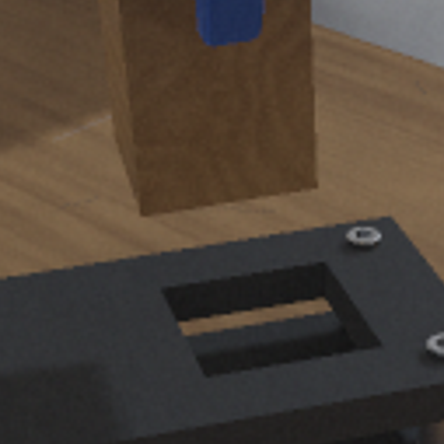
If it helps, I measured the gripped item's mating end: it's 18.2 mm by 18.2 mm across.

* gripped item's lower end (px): (212, 162)
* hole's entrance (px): (268, 316)
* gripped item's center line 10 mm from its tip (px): (205, 74)
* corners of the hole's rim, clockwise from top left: (160, 288), (325, 261), (383, 346), (205, 377)
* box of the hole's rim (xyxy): [160, 261, 383, 377]
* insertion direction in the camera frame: [0.04, 0.81, 0.58]
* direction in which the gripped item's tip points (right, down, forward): [0.08, 0.78, 0.61]
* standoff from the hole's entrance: 19 mm
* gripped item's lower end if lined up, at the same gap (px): (266, 161)
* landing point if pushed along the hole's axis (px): (217, 316)
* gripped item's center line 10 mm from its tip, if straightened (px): (209, 72)
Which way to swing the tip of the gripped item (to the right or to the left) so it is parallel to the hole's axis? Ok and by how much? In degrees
left, 2°
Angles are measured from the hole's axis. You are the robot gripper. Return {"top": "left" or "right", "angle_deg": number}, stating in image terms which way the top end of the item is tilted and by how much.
{"top": "left", "angle_deg": 2}
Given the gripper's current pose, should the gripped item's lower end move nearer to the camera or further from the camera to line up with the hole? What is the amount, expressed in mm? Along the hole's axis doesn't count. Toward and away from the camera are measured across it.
0 mm
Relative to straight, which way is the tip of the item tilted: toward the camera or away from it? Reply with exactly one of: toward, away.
away
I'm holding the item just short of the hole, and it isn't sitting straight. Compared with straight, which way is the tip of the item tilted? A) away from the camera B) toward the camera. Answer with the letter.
A
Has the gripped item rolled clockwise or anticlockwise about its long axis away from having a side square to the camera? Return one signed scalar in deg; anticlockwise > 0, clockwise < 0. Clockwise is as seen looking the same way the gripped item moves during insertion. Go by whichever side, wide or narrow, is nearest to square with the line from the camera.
9
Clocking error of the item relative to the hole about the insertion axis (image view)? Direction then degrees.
CW 4 deg
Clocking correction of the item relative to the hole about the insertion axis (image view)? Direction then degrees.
CCW 4 deg
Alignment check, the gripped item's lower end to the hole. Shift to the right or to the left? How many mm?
right, 6 mm
